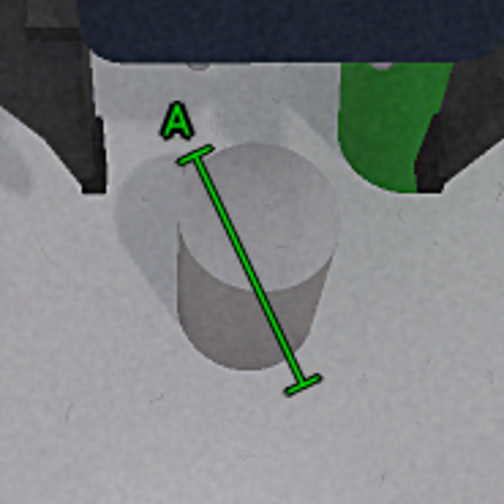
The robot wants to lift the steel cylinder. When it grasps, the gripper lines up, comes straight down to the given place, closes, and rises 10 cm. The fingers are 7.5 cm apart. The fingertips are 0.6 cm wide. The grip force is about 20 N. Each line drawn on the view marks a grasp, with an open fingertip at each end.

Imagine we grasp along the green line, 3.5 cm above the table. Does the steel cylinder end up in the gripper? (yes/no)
yes
